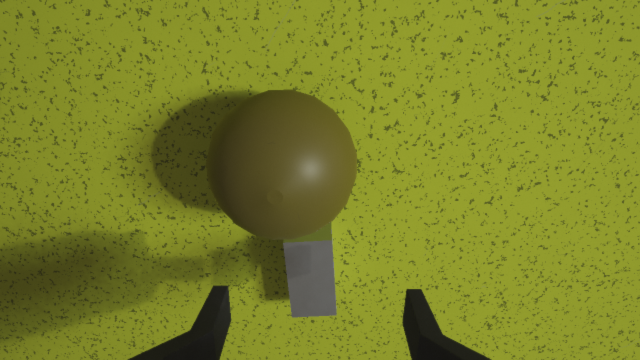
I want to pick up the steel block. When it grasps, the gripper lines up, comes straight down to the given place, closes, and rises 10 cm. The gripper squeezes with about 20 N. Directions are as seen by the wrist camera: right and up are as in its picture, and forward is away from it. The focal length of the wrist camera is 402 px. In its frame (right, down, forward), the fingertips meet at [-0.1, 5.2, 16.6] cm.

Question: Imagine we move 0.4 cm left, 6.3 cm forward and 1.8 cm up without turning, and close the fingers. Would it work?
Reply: Yes
